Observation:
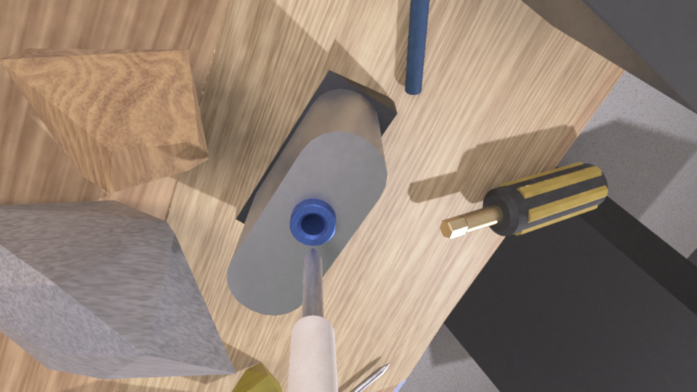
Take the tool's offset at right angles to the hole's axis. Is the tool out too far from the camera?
Yes
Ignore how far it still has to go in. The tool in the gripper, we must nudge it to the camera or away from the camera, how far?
To the camera, 2.2 mm.
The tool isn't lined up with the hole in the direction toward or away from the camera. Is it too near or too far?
Too far
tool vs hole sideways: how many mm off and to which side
0.8 mm, right
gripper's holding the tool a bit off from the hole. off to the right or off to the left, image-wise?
to the right
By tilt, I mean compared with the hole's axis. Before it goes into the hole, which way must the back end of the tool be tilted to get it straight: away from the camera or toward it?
The back end must be tilted 4° away from the camera.
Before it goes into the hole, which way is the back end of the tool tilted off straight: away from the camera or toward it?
The back end is tilted 4° toward the camera.
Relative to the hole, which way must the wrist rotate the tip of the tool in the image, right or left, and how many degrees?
Right, 3 degrees
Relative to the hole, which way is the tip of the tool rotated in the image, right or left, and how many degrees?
Left, 3 degrees
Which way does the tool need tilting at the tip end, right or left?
Right
